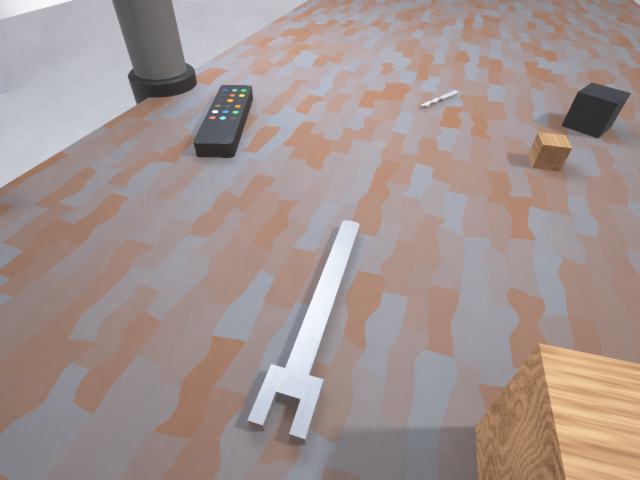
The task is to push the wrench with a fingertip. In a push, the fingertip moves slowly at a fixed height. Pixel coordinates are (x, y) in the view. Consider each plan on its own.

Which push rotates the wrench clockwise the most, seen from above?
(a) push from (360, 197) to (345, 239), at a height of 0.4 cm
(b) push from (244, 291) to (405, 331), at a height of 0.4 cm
(b)

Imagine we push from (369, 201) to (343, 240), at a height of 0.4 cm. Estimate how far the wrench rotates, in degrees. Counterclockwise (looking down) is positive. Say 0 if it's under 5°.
0

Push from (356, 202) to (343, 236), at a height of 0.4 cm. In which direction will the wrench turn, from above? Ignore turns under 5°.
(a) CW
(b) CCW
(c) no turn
c

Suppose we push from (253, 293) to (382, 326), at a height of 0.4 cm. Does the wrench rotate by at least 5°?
Yes.

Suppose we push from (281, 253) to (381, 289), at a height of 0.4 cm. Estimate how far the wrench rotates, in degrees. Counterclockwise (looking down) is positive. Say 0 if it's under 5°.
-31

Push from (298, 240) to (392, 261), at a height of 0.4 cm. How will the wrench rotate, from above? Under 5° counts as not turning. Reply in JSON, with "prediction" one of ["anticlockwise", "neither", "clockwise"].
{"prediction": "clockwise"}
